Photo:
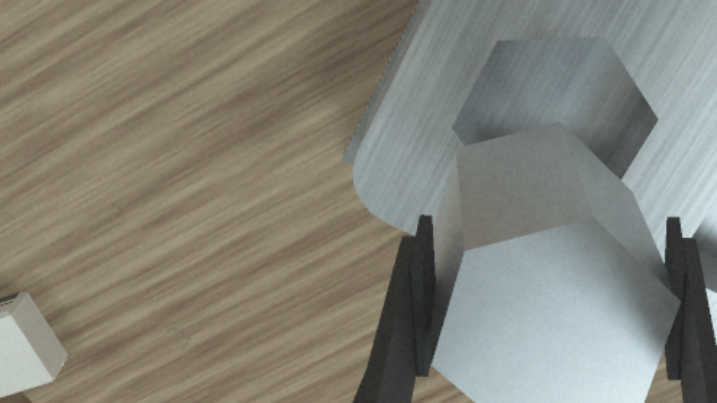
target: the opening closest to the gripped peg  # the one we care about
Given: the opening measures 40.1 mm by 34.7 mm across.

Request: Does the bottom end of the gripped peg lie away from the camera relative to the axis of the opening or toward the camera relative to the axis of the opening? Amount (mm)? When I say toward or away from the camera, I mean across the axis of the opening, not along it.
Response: Away, 8.8 mm

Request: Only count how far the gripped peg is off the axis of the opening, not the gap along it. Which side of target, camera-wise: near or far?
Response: Far.

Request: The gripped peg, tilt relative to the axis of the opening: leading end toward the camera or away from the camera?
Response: Away

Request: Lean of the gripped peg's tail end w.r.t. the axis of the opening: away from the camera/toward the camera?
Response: Toward

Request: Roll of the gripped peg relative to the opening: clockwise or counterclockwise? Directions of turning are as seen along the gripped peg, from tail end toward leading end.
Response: Counterclockwise

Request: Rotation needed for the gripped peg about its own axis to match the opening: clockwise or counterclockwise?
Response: Clockwise

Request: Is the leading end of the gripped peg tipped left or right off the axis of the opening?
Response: Left

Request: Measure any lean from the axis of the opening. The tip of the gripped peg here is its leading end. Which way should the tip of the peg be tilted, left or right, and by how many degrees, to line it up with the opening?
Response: Right, 6 degrees

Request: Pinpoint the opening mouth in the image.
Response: [554, 123]

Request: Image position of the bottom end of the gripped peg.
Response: [530, 218]

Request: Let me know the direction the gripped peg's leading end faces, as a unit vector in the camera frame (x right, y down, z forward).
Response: [-0.06, -0.38, 0.92]

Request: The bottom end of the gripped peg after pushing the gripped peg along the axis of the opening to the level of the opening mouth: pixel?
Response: [532, 163]

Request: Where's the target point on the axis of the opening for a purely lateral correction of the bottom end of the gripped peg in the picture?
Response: [554, 175]

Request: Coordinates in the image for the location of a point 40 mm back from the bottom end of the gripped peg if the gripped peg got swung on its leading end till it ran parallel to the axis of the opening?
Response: [525, 342]
